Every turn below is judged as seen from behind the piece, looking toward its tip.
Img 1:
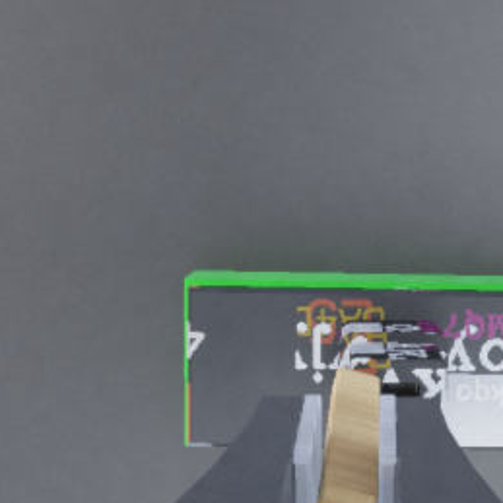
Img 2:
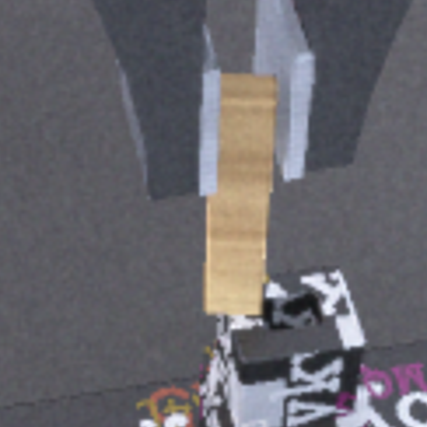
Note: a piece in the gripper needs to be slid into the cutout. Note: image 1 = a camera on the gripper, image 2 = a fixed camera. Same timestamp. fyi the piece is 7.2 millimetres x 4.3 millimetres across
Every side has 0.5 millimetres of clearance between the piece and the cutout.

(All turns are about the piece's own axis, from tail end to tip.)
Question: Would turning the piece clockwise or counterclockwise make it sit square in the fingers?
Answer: counterclockwise
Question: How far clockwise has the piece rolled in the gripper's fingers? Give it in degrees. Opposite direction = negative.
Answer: 15
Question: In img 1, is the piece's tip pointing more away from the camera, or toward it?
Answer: away
